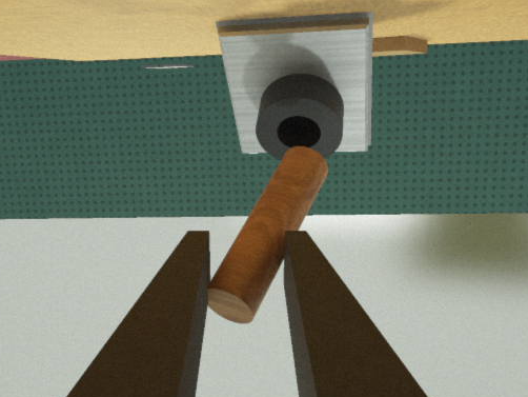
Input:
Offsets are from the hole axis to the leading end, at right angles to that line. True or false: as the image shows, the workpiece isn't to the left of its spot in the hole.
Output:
True
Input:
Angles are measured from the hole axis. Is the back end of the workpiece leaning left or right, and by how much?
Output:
Left, 17°
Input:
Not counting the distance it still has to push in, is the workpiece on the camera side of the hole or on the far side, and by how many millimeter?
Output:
On the camera side, 3 mm.
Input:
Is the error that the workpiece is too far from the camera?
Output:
No
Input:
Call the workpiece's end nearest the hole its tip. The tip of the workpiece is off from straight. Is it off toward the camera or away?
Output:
toward
